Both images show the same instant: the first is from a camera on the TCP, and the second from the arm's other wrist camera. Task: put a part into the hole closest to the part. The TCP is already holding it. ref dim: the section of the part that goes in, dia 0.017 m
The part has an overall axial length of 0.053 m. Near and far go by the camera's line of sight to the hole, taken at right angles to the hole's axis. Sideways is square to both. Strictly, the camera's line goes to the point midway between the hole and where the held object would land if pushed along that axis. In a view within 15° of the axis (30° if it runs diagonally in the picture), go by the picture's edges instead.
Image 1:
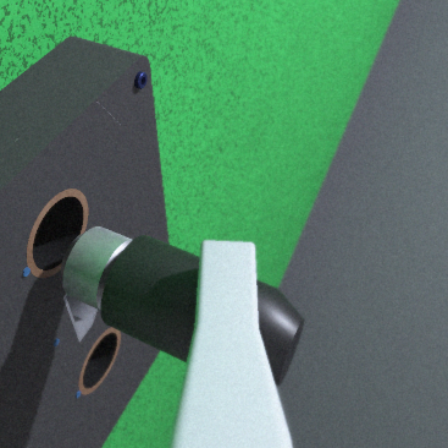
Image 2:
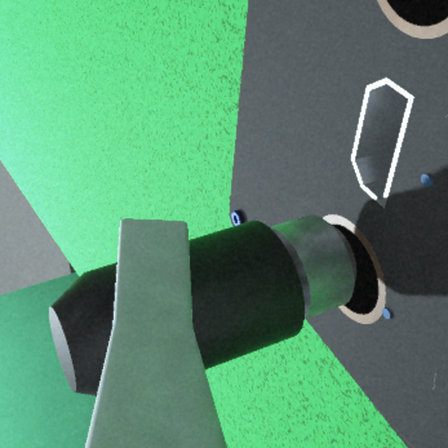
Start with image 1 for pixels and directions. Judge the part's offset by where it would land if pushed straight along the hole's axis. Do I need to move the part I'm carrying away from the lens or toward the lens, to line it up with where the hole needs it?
I need to move it toward the lens.

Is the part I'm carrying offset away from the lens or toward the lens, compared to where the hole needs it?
It's offset away from the lens.

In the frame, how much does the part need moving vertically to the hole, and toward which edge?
3.3 mm, toward the top edge

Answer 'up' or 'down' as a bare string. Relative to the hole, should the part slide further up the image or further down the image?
up
